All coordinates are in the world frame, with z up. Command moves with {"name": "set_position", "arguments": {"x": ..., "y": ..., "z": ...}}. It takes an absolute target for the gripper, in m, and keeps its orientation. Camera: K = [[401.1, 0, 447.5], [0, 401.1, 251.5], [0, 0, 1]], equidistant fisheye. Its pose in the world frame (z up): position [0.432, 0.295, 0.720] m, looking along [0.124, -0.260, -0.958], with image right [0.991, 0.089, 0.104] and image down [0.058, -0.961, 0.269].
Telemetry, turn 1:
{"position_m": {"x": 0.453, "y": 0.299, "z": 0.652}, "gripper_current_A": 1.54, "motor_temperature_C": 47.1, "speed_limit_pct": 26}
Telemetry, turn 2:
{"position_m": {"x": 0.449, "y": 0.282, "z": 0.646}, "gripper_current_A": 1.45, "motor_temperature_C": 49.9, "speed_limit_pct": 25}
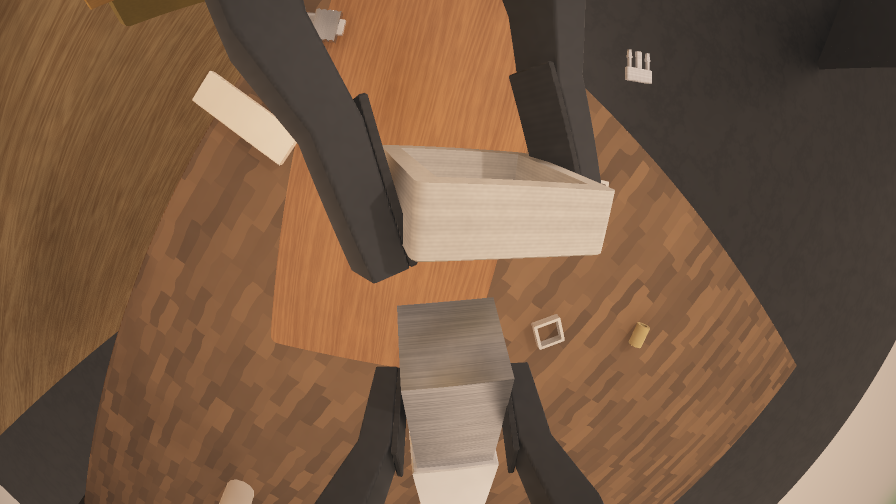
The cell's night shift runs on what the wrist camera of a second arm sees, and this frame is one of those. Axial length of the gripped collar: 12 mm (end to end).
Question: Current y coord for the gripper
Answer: 0.282
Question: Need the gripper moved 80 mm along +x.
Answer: {"name": "set_position", "arguments": {"x": 0.529, "y": 0.282, "z": 0.646}}
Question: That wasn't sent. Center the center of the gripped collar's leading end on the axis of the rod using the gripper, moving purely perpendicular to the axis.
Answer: {"name": "set_position", "arguments": {"x": 0.444, "y": 0.280, "z": 0.649}}
